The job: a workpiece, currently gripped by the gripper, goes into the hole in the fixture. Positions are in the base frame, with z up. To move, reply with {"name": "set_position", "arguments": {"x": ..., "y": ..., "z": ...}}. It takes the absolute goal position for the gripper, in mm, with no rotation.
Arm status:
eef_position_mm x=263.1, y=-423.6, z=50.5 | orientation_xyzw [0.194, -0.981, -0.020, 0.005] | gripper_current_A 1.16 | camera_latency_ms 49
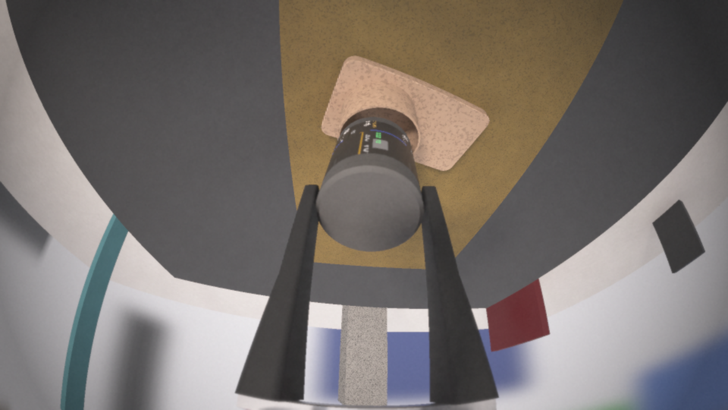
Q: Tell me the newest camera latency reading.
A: 49 ms

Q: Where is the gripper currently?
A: x=263.1, y=-423.6, z=50.5

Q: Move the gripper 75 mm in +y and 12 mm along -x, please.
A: {"name": "set_position", "arguments": {"x": 251.1, "y": -348.6, "z": 50.5}}
